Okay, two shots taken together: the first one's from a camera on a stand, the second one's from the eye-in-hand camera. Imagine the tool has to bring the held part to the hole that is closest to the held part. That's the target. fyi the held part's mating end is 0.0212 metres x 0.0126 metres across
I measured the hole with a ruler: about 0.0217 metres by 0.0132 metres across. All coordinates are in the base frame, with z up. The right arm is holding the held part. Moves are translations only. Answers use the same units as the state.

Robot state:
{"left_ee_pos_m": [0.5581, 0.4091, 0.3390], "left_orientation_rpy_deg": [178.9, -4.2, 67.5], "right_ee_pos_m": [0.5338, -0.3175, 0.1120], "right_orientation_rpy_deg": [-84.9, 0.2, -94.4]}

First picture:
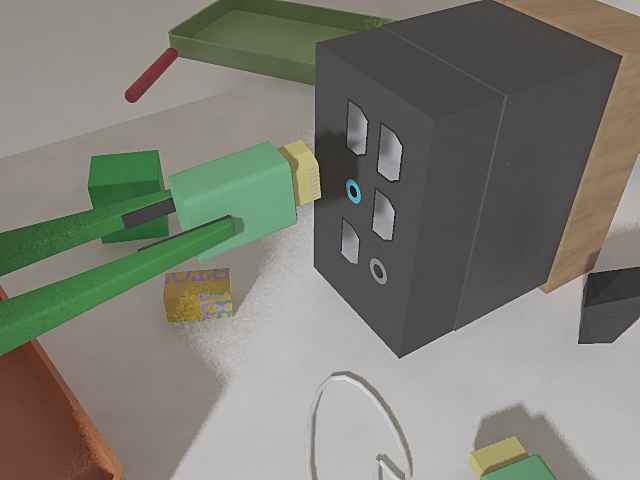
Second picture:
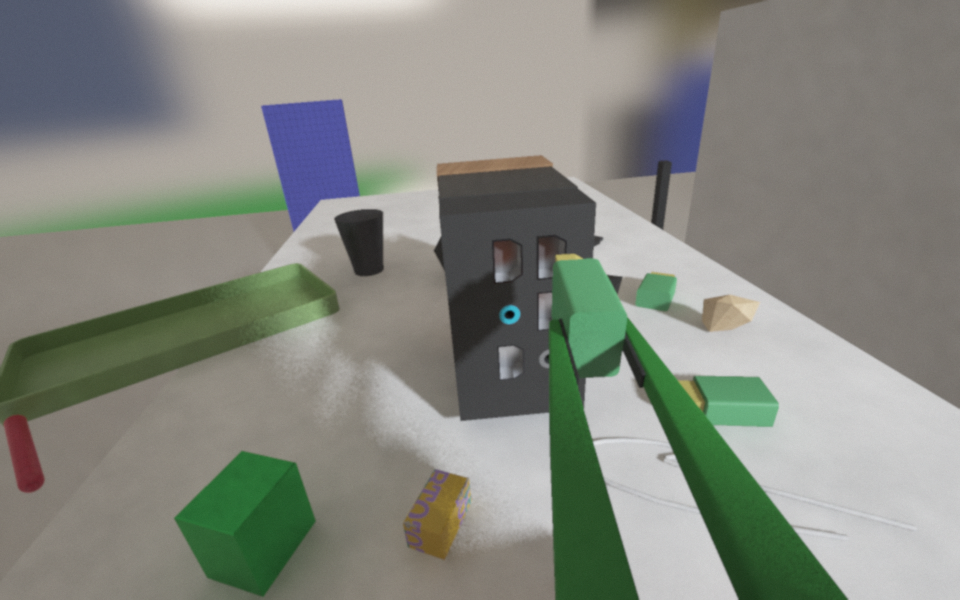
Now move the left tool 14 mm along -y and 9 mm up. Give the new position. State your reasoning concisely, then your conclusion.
Now at [0.5581, 0.4091, 0.3390]
Move by [0.0000, -0.0140, 0.0090]
x: 0.5581 + 0.0000 = 0.5581
y: 0.4091 - 0.0140 = 0.3951
z: 0.3390 + 0.0090 = 0.3480
Final answer: [0.5581, 0.3951, 0.3480]
